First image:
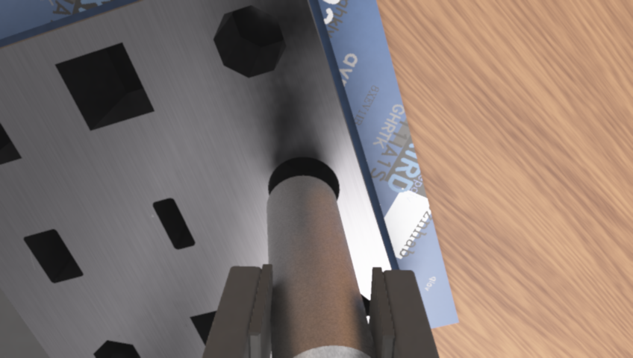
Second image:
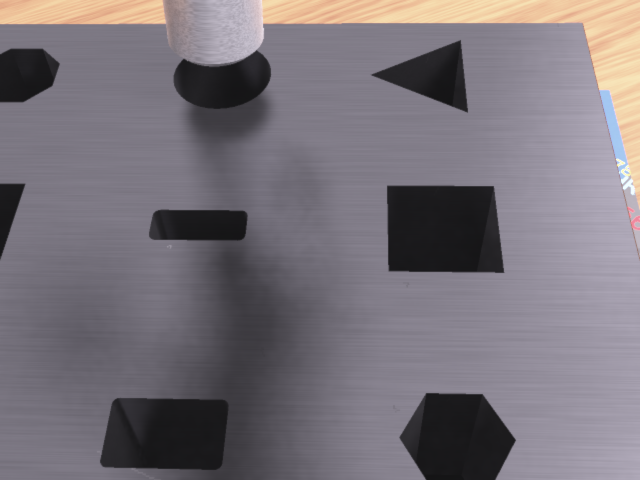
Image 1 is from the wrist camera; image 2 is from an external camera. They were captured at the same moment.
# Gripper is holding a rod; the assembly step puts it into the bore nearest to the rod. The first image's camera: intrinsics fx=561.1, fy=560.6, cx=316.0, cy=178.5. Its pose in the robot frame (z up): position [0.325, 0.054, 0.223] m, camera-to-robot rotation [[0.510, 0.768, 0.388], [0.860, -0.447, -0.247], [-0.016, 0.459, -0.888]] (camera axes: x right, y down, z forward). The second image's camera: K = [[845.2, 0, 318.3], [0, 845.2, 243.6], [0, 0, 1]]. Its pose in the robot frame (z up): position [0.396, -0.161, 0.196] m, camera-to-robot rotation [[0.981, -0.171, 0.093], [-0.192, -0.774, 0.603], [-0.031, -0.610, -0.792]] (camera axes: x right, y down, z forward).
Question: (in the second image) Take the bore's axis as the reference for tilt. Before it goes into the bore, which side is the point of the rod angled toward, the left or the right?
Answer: It's angled toward the left.

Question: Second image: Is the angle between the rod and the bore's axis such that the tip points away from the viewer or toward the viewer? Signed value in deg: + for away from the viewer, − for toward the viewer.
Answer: -6

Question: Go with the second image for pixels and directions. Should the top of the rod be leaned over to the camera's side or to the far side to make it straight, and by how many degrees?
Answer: To the camera's side, 6 degrees.

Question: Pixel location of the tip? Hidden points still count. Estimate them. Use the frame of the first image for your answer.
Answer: (301, 204)

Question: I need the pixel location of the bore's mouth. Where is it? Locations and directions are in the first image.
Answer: (303, 189)

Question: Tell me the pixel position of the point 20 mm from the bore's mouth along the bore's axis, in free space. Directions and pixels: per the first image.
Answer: (301, 220)

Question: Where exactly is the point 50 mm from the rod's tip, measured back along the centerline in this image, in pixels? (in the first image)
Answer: (316, 306)

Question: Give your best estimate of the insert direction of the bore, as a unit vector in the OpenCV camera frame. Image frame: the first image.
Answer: [0.02, -0.46, 0.89]

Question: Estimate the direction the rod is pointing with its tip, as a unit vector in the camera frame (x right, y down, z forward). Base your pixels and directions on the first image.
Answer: [-0.10, -0.46, 0.88]

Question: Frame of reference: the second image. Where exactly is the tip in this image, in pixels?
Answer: (216, 43)

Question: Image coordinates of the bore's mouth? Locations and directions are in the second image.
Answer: (222, 74)

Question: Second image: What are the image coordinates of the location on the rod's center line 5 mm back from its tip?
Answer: (214, 25)

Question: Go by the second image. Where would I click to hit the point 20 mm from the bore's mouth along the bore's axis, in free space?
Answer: (211, 7)

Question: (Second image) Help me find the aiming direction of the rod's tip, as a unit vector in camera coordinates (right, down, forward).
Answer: [-0.01, 0.69, 0.72]

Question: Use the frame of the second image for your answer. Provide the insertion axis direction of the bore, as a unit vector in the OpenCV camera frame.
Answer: [0.03, 0.61, 0.79]

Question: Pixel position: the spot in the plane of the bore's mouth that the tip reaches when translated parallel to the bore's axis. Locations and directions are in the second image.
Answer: (221, 75)

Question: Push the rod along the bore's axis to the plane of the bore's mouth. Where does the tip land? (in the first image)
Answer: (302, 189)

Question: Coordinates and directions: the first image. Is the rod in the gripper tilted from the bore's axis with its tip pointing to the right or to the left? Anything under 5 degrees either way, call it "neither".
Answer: left

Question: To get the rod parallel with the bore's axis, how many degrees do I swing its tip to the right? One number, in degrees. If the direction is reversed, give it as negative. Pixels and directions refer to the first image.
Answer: 6
